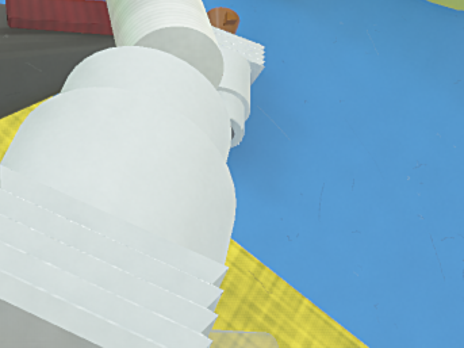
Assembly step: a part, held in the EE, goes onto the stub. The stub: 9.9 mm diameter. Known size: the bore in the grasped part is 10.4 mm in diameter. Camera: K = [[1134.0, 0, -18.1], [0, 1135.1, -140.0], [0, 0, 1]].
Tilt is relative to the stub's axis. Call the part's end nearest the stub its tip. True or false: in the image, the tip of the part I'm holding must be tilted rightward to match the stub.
False

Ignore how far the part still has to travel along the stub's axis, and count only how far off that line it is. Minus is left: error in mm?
-4 mm

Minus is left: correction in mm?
4 mm
